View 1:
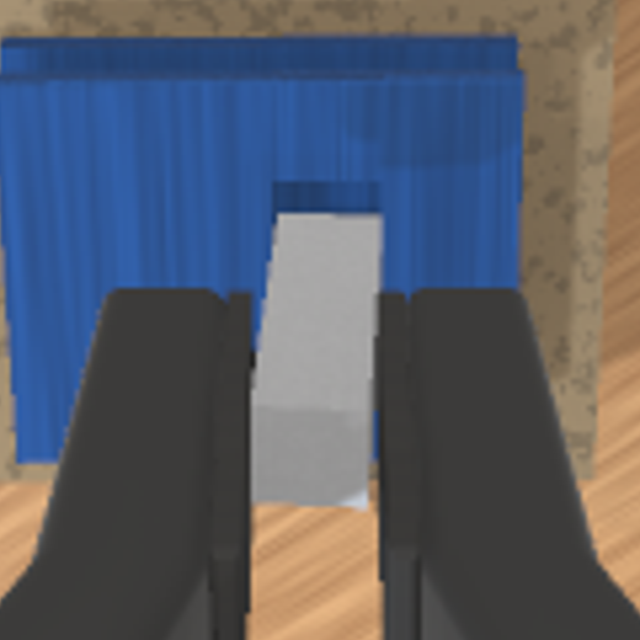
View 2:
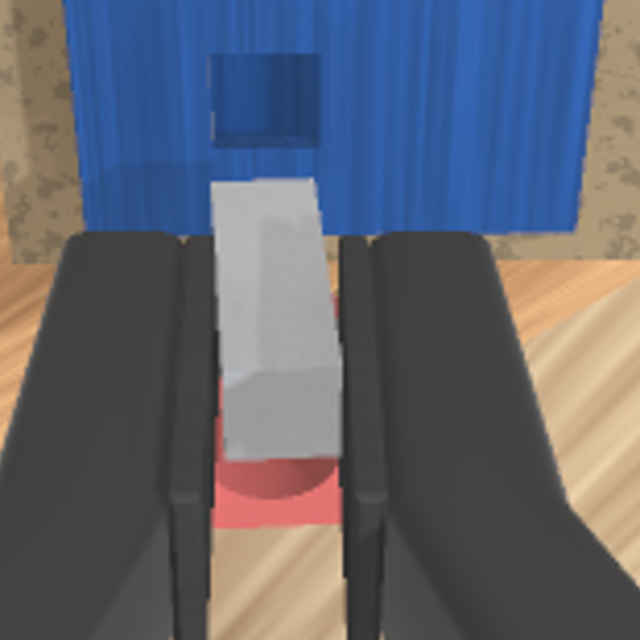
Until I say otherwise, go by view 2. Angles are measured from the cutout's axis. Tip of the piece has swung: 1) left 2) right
1
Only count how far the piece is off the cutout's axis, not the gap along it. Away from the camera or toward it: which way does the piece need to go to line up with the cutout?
toward
